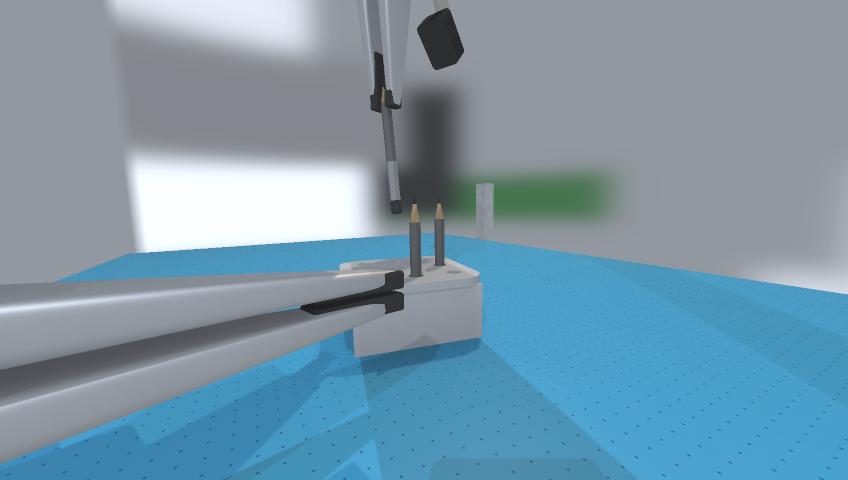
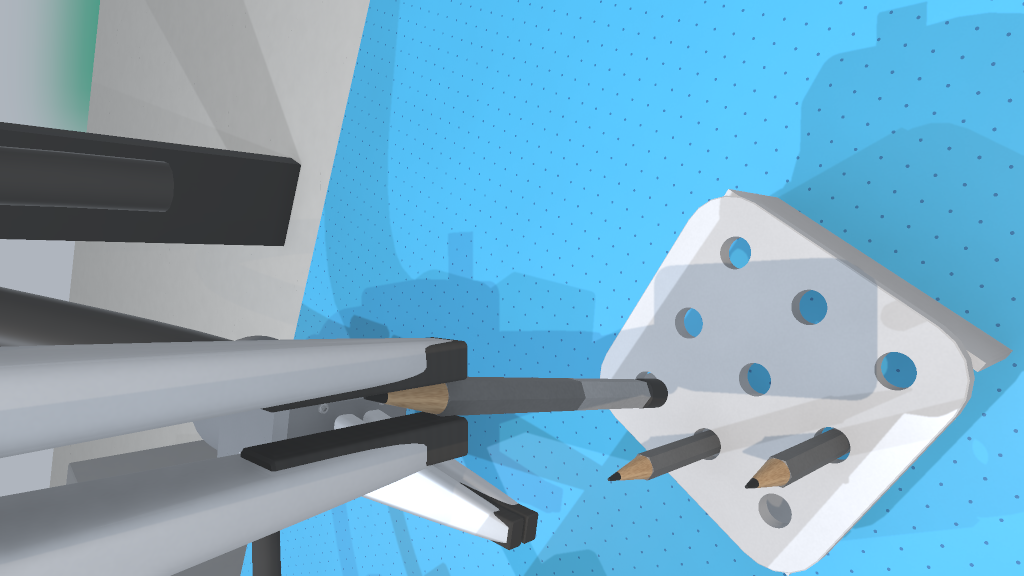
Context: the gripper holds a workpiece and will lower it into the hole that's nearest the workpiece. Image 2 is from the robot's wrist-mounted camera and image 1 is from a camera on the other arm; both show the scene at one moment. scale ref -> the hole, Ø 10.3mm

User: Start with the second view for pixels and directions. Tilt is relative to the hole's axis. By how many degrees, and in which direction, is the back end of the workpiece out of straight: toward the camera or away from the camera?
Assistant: 4.0°, toward the camera
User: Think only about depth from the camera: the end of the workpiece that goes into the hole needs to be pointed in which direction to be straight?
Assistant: Toward the camera
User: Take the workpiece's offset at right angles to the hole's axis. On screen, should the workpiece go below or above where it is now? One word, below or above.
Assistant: below
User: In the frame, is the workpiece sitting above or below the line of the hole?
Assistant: Above
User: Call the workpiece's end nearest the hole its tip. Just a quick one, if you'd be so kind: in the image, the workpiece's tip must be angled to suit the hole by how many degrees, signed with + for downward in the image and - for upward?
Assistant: -6.2°
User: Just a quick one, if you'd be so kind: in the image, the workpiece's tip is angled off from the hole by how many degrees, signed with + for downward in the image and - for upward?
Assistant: +6.2°
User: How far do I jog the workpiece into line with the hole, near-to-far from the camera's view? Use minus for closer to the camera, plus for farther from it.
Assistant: -7.7 mm
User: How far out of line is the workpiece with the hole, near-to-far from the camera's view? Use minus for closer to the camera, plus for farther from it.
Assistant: +7.7 mm
